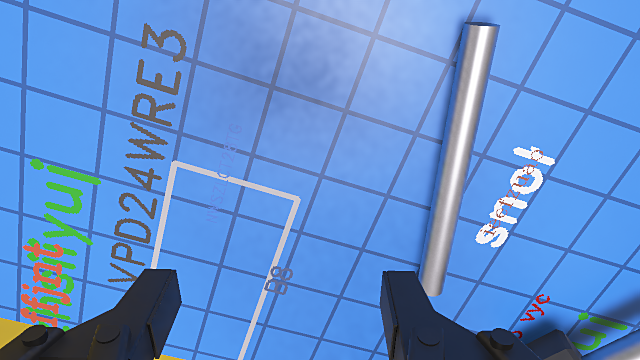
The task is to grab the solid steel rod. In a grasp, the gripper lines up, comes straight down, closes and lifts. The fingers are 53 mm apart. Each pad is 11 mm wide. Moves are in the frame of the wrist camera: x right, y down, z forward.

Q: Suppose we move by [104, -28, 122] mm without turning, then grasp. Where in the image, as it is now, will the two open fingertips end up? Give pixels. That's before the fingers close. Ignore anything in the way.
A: [444, 179] and [541, 179]

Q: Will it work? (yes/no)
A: no

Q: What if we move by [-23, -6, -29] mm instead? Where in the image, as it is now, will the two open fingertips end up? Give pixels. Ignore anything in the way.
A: [14, 294] and [285, 296]

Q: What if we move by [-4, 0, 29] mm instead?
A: [194, 264] and [355, 265]

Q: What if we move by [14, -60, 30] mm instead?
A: [251, 83] and [410, 84]

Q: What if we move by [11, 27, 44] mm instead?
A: [248, 330] and [393, 331]
